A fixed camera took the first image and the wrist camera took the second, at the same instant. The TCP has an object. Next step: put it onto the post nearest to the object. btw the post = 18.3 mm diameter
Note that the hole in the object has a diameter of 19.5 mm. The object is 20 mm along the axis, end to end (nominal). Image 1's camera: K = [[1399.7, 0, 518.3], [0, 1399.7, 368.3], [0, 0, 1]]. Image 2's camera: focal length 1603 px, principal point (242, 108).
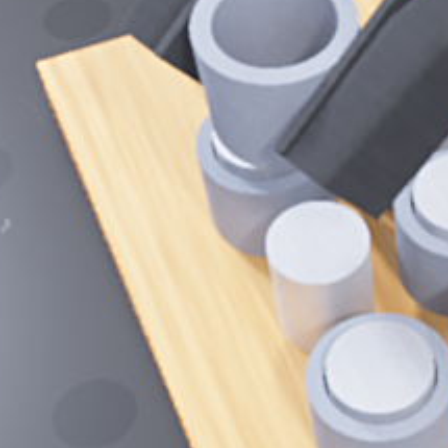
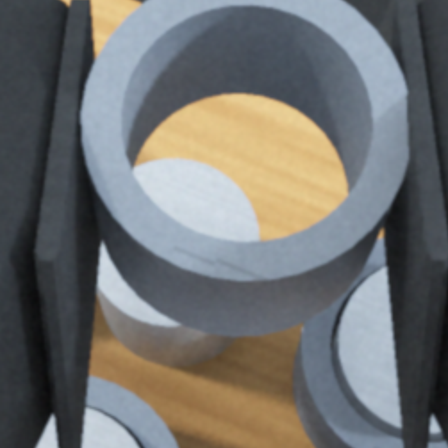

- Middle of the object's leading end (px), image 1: (290, 112)
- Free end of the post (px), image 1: (317, 241)
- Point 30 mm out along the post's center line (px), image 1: (303, 129)
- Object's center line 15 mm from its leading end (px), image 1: (279, 46)
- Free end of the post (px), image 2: (173, 240)
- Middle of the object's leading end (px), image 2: (238, 196)
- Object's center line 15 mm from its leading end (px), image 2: (244, 141)
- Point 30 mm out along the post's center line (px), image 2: (165, 153)
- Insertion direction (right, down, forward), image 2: [-0.02, 0.33, 0.94]
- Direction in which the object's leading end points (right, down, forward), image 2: [-0.03, 0.34, 0.94]
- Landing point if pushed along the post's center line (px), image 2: (234, 267)
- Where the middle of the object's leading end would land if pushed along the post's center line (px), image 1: (304, 212)

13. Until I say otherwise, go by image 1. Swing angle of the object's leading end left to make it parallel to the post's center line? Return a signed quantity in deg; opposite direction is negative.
1.0

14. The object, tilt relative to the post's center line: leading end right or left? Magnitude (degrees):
1.0° right

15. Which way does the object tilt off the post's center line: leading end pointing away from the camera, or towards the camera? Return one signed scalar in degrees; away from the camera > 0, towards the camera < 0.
-0.2

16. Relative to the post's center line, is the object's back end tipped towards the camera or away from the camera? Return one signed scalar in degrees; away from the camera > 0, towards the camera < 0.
0.2

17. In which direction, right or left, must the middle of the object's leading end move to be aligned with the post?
Right

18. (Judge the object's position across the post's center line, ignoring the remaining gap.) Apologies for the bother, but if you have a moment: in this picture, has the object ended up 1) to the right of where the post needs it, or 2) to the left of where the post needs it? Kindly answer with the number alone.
2

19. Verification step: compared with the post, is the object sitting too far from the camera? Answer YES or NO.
YES

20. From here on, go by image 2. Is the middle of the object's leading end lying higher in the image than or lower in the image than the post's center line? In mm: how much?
3 mm lower

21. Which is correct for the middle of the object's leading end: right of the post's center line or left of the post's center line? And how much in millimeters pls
6 mm right

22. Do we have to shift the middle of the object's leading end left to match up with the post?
Yes
